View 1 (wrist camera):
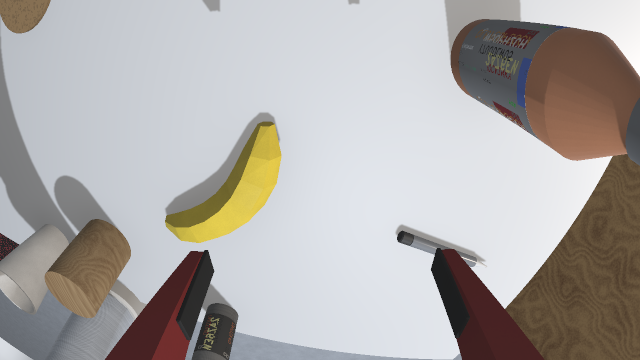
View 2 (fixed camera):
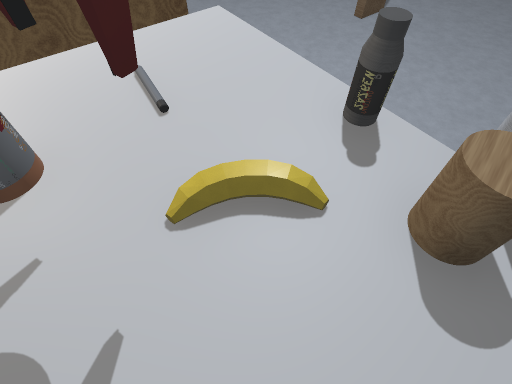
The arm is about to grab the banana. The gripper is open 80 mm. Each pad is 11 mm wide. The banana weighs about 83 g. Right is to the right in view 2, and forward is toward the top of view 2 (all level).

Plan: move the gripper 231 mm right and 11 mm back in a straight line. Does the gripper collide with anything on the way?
No
